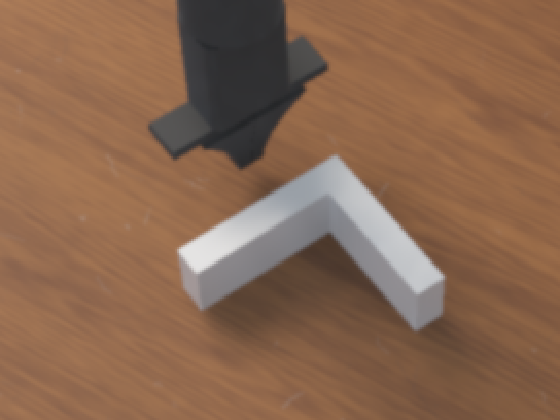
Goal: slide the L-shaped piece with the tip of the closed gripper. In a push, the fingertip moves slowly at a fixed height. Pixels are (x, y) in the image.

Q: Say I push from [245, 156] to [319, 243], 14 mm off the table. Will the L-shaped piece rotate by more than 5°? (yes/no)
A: no
